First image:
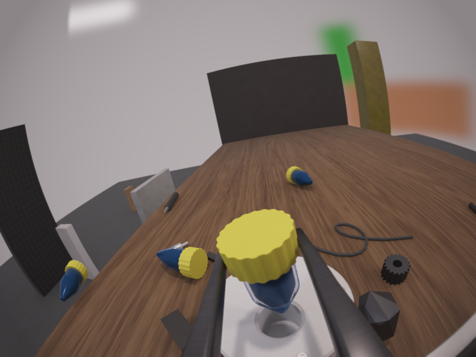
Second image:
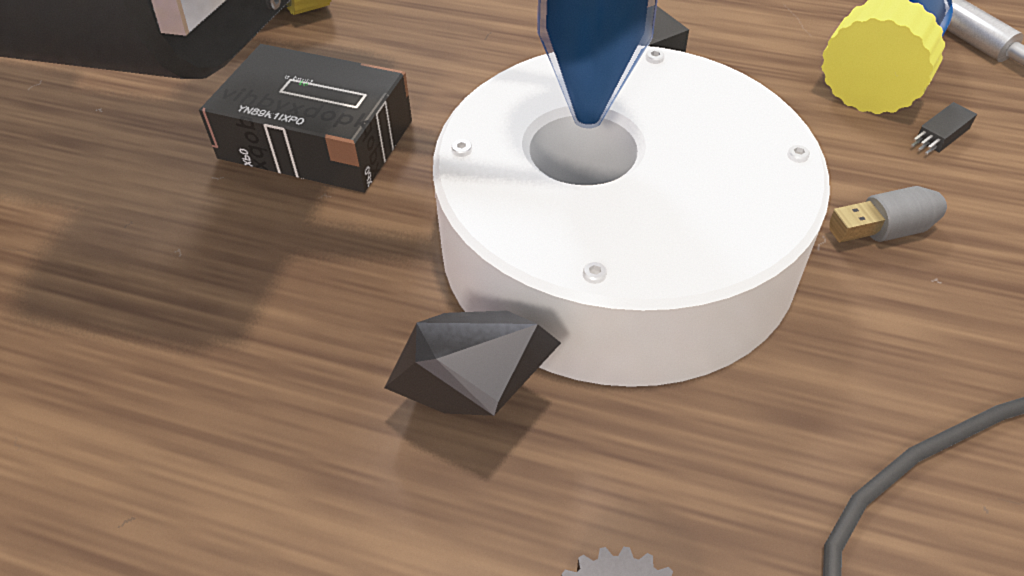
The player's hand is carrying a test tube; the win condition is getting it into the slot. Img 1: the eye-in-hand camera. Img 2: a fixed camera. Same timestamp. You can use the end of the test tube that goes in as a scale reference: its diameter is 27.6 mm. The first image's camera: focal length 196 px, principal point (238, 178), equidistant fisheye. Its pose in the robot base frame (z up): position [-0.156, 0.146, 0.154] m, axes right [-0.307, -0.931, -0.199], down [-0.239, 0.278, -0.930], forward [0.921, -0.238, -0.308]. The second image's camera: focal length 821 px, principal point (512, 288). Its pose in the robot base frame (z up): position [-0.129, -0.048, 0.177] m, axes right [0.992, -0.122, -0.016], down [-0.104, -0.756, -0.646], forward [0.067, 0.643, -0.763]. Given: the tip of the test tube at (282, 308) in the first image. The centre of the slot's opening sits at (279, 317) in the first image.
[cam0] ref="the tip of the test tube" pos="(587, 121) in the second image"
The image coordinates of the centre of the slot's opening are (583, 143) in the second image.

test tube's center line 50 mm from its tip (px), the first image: (262, 255)
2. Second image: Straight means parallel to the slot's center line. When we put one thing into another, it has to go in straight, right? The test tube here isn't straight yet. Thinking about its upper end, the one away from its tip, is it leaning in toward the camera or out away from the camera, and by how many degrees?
Out away from the camera, 7 degrees.
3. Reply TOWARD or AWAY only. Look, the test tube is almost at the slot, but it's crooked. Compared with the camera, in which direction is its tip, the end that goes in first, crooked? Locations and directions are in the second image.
TOWARD
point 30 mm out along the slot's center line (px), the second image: (590, 46)
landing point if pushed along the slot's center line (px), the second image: (585, 149)
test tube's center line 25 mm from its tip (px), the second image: (594, 29)
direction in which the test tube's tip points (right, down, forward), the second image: [-0.01, 0.73, 0.68]
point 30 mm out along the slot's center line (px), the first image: (276, 292)
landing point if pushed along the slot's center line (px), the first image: (283, 315)
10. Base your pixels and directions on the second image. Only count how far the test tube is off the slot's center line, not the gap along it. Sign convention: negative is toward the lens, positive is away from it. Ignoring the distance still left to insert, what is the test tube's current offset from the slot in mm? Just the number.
-2.5
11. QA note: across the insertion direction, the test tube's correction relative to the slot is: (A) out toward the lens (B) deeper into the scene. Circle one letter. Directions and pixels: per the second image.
B
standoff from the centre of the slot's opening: 9.4 mm
